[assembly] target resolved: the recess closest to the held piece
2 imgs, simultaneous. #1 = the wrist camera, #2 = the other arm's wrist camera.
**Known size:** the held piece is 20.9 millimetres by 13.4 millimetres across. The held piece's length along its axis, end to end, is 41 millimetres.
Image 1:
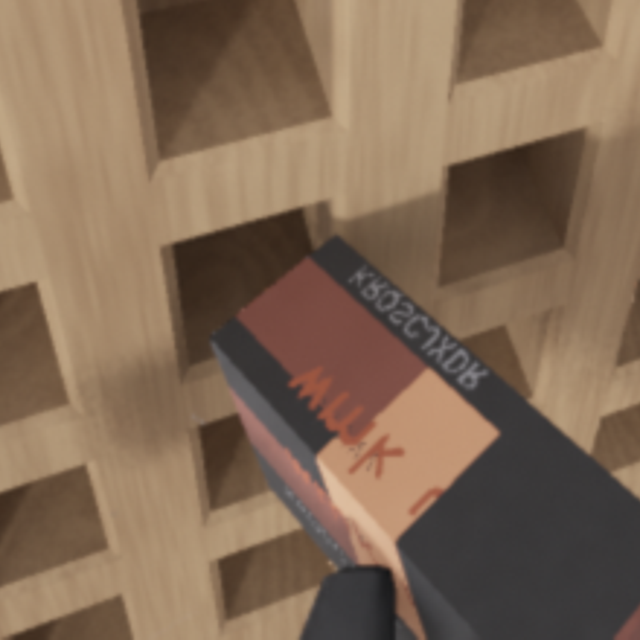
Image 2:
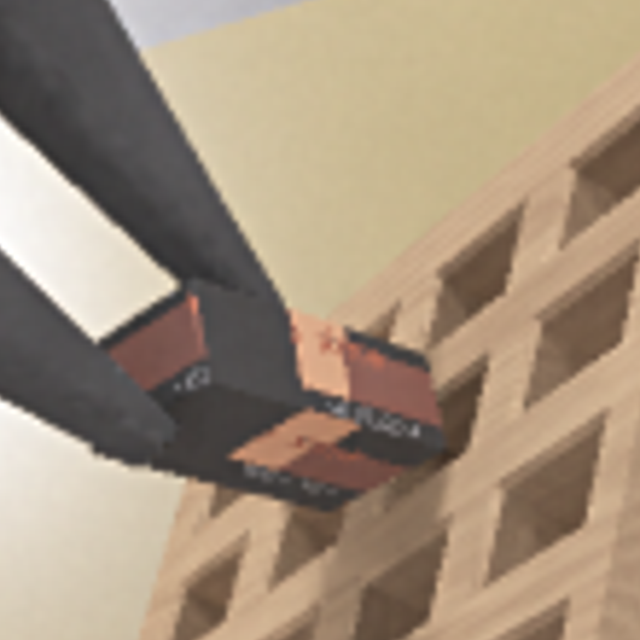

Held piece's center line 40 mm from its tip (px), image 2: (141, 367)
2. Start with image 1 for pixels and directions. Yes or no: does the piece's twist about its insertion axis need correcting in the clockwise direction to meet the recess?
Yes
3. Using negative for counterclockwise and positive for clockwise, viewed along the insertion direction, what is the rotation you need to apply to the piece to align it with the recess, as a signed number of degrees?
+7°
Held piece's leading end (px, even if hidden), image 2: (380, 435)
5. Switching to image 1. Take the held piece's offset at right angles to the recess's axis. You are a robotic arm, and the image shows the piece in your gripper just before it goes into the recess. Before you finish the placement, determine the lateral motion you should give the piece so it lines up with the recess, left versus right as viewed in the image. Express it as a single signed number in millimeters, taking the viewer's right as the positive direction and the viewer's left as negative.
-1.9 mm
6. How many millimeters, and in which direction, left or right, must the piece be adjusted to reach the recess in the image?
1.9 mm, left
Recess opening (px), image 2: (431, 434)
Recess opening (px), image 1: (261, 293)
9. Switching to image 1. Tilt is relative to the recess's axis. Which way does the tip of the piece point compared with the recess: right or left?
Left
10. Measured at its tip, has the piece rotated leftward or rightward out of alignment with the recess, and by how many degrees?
Leftward, 23°
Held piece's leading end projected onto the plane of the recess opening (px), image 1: (284, 301)
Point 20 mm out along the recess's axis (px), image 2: (299, 363)
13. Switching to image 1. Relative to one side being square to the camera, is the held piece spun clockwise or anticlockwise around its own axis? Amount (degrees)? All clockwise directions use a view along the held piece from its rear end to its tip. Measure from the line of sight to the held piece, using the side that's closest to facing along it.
Clockwise, 15 degrees
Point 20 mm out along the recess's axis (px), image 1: (315, 520)
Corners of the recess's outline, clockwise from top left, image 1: (172, 249), (336, 203), (336, 330), (191, 376)
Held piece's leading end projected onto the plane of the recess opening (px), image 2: (417, 455)
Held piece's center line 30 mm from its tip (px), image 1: (534, 600)
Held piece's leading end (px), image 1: (299, 358)
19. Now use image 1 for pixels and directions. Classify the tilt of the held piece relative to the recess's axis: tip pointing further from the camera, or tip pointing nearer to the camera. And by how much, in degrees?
Further, 14 degrees
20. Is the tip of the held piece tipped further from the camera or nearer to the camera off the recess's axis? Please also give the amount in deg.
Further, 14 degrees
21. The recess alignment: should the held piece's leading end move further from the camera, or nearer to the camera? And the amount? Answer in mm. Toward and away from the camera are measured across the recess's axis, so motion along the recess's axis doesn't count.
Nearer, 2.7 mm
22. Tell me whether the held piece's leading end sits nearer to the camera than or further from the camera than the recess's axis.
Further
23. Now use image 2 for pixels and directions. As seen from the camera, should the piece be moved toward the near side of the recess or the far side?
near
